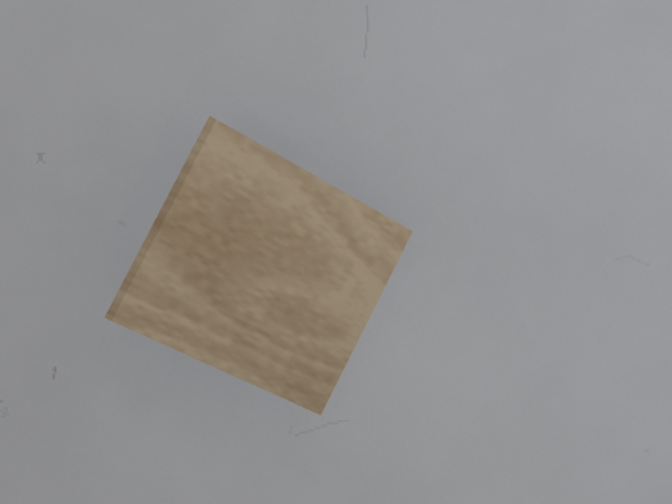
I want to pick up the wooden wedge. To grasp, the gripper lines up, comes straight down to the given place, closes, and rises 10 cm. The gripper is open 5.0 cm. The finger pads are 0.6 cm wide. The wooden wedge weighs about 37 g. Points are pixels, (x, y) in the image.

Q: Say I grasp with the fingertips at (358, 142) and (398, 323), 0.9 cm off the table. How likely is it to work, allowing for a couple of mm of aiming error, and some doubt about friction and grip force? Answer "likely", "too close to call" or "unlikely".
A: unlikely
